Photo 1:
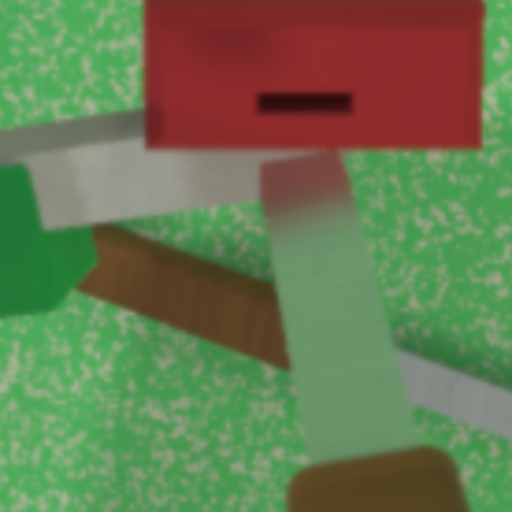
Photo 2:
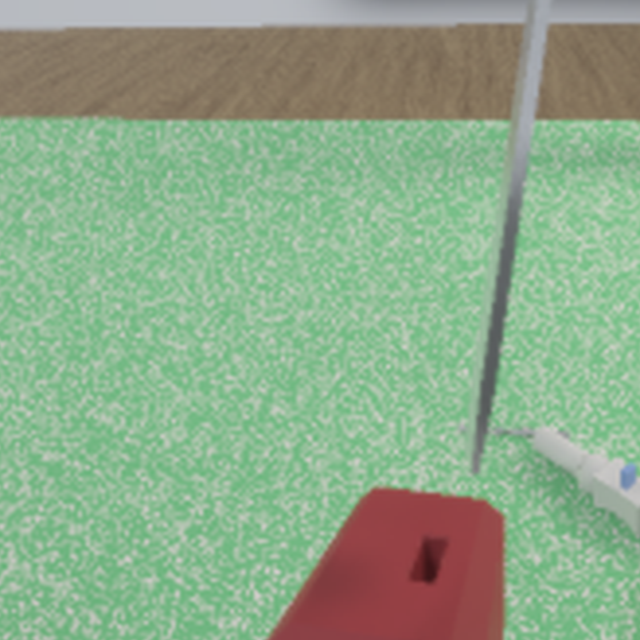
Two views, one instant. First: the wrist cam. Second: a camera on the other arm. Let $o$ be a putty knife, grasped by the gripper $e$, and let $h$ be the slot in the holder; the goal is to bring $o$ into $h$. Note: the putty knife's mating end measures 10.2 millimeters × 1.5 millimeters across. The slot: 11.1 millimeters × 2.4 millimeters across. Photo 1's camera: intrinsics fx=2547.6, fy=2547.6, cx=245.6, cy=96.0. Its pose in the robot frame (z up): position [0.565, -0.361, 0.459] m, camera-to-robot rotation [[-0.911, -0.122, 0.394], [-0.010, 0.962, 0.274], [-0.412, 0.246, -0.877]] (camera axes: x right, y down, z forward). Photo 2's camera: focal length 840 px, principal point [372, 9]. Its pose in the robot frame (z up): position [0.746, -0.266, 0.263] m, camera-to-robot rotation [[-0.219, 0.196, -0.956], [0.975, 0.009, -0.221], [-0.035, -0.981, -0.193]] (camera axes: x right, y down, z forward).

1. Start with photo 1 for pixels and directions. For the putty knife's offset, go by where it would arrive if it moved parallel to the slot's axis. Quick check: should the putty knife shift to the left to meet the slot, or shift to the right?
It should shift to the right.

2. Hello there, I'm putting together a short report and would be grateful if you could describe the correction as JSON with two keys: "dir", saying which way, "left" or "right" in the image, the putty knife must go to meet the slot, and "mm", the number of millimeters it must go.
{"dir": "right", "mm": 1.2}

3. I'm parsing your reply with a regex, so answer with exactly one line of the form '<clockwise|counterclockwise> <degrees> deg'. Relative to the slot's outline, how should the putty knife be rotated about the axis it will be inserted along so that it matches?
clockwise 9.1 deg

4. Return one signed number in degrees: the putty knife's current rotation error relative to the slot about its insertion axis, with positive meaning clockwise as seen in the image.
-9.1

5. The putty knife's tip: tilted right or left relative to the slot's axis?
left

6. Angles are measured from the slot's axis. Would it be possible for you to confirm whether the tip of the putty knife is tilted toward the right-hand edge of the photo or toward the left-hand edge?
It is tilted toward the left-hand edge.

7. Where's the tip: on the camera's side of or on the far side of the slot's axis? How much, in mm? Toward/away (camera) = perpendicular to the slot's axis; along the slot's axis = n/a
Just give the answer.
4.0 mm to the far side

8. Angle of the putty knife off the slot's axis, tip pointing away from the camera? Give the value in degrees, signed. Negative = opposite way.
-7.8

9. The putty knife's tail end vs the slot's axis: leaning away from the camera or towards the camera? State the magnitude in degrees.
7.8° away
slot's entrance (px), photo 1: [304, 103]
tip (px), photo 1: [298, 159]
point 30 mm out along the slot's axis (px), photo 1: [311, 178]
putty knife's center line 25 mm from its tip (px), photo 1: [320, 256]
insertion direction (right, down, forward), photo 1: [0.00, -0.26, 0.96]
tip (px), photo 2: [471, 463]
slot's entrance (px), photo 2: [428, 556]
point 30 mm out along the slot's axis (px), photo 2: [437, 243]
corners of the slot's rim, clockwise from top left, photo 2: [424, 534], [447, 537], [433, 582], [407, 578]
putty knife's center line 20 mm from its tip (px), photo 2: [501, 257]
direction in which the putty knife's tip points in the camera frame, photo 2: [-0.19, 0.95, -0.26]
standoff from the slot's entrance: 9.2 mm
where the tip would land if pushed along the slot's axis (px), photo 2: [469, 566]
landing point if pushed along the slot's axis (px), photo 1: [296, 136]

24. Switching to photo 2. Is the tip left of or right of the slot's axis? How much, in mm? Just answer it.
3.9 mm right

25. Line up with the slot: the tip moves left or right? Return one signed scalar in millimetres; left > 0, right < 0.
3.9
